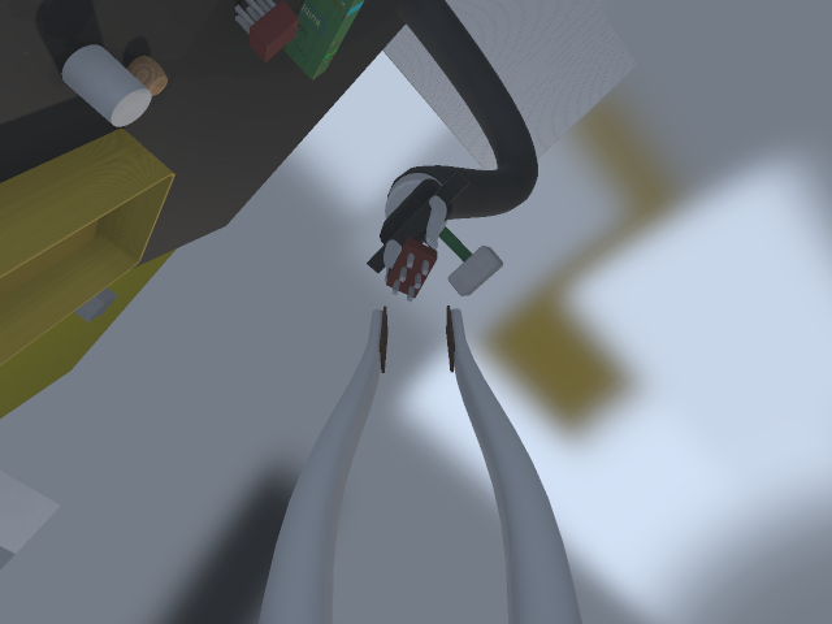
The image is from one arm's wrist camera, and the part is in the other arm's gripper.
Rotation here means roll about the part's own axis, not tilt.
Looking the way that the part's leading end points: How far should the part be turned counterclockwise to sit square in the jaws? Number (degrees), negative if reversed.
17
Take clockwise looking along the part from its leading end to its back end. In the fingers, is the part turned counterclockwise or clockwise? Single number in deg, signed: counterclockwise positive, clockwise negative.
17
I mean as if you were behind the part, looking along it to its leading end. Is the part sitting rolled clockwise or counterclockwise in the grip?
Clockwise
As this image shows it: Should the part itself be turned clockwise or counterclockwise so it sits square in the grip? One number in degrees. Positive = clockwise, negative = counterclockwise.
17
